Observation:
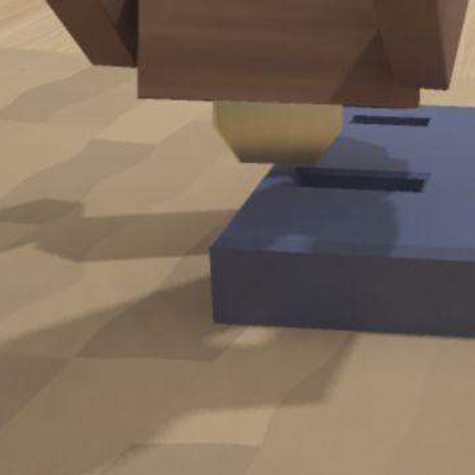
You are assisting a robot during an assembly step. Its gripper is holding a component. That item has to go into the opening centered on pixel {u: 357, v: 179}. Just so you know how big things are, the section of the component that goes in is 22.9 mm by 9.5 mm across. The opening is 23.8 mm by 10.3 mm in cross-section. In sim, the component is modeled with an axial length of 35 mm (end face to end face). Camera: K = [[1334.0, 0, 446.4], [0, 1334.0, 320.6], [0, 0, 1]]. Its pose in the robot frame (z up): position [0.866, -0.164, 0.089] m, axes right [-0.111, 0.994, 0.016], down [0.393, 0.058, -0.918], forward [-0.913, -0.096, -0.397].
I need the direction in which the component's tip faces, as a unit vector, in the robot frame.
[0.27, 0.01, -0.96]
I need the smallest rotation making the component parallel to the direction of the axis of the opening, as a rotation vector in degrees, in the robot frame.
[-1, 16, 0]
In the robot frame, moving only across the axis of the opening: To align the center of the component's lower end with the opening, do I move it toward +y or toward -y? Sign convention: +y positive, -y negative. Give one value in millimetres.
15.9
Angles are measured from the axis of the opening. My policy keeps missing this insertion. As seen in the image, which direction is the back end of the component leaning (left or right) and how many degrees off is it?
Right, 3 degrees
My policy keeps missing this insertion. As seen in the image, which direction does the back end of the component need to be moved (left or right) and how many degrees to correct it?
Left, 3 degrees
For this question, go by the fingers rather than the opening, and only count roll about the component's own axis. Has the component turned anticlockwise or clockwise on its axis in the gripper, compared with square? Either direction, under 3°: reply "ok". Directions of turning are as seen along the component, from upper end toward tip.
Anticlockwise
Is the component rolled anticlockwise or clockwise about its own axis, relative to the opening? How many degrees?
Anticlockwise, 20°
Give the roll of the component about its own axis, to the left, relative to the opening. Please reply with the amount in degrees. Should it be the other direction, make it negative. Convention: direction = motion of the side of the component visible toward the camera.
-20
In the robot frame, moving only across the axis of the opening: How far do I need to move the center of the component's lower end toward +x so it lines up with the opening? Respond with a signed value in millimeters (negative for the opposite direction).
2.6
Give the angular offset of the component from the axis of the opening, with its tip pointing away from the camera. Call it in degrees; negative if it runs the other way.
-16
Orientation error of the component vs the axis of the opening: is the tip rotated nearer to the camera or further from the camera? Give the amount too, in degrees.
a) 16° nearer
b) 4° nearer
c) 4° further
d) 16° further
a
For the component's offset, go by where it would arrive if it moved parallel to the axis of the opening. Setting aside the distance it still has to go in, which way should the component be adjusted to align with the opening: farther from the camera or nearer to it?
Nearer
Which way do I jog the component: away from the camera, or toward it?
toward
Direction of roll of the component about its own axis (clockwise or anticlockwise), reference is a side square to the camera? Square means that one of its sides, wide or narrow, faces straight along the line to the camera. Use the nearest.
Anticlockwise
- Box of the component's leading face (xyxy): [238, 162, 314, 165]
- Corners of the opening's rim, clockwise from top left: [299, 168], [425, 174], [418, 190], [288, 184]
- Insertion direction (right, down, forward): [-0.02, 0.92, 0.40]
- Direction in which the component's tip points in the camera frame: [-0.03, 0.99, 0.13]
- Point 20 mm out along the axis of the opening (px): [356, 71]
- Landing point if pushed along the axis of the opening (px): [276, 171]
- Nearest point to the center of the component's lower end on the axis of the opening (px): [357, 171]
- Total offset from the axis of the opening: 16.1 mm
